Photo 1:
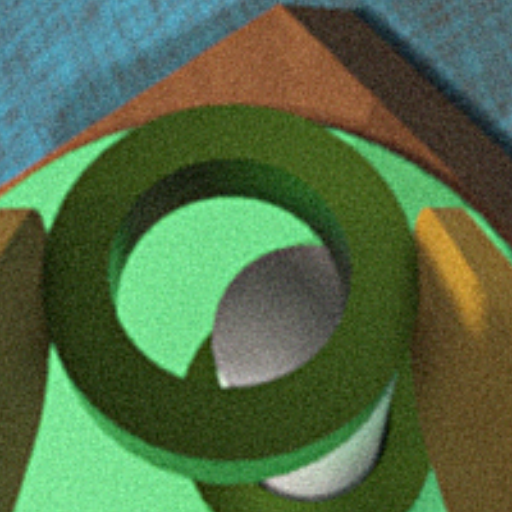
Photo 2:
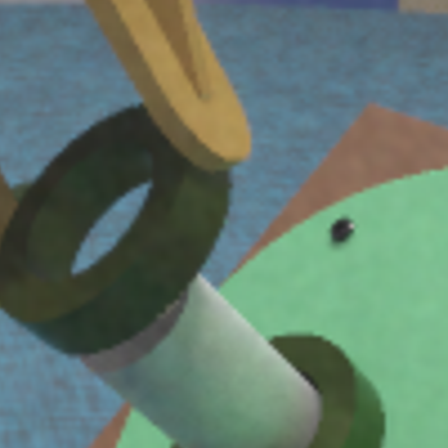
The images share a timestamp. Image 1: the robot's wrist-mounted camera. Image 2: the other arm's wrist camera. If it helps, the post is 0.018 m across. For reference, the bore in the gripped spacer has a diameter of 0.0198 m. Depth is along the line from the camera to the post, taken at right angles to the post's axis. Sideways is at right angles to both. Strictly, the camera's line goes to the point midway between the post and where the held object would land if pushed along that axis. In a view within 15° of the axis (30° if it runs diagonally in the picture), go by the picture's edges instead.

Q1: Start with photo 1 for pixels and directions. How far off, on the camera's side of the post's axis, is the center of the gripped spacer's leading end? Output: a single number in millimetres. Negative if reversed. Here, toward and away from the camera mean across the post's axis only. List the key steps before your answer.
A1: Photo 1: leading end at [230, 299], post at [306, 332]
Photo 2: leading end at [131, 245], post at [131, 311]
Let g be the gap along the axis, d the offset away from photo 1's camera, and s the offset to the right in photo 1
s ≈ -6.7 mm
In photo 1 it looks 2.7 mm out along the axis: 0.33 g + 0.94 d + 0.1 s = 2.7
In photo 2 it looks 5.3 mm out along the axis: 0.82 g - 0.5 d + 0.27 s = 5.3
Solving: g = 8.9 mm, d = 0.4 mm
Answer: -0.4
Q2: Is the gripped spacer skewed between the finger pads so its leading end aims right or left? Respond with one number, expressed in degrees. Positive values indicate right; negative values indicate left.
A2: 0
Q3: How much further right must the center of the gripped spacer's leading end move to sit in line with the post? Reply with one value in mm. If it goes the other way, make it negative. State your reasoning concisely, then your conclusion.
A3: Leading end at [230, 299], post at [306, 332]
Gap along the axis ≈ 8.9 mm
Pushed straight on, it lands at [236, 333]
Its miss has a component of 70.1 px left
Scale that way ≈ 10.52 px/mm
Offset = 70.1 / 10.52 = 6.7 mm
Answer: +6.7
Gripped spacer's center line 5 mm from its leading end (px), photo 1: [230, 277]
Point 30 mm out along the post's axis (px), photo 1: [306, 188]
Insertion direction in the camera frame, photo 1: [0.06, 0.55, 0.83]
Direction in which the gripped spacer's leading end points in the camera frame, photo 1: [0.00, 0.55, 0.84]
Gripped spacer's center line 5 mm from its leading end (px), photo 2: [103, 222]
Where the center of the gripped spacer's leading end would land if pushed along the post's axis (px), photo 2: [175, 288]
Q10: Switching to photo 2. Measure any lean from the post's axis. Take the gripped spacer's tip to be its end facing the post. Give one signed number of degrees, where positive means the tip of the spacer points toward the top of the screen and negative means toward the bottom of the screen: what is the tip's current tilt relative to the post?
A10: 3
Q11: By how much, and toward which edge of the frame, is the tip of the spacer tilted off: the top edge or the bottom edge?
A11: 3° toward the top edge
